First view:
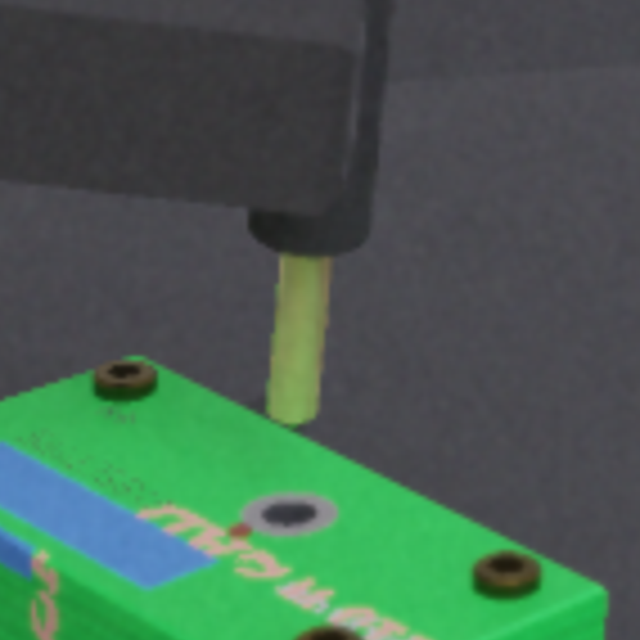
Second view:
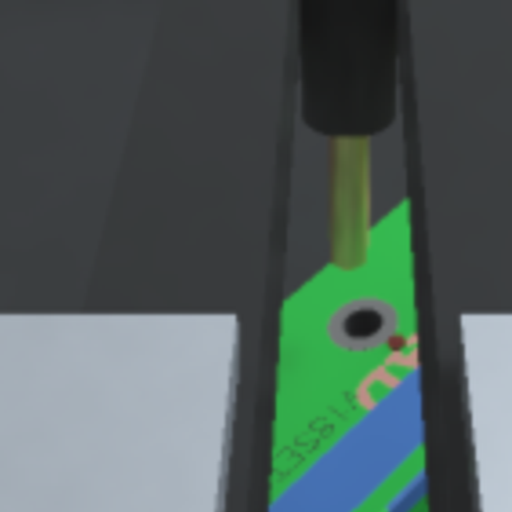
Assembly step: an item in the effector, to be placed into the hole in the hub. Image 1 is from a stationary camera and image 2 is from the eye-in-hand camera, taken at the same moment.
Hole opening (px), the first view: (289, 514)
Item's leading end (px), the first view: (291, 415)
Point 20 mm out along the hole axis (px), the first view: (289, 285)
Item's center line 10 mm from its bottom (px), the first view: (301, 310)
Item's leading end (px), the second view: (348, 262)
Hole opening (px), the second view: (362, 324)
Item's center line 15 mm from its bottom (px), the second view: (348, 138)
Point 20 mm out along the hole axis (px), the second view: (331, 179)
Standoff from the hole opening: 9 mm
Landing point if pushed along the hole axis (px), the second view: (362, 323)
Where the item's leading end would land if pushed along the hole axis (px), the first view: (291, 513)
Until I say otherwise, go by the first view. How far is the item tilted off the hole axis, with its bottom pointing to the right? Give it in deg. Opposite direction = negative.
-4
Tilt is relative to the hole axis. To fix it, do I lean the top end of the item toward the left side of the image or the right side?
Left side
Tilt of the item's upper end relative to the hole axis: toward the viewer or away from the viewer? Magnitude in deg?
10° toward
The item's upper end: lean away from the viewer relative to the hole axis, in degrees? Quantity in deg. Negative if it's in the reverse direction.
-10
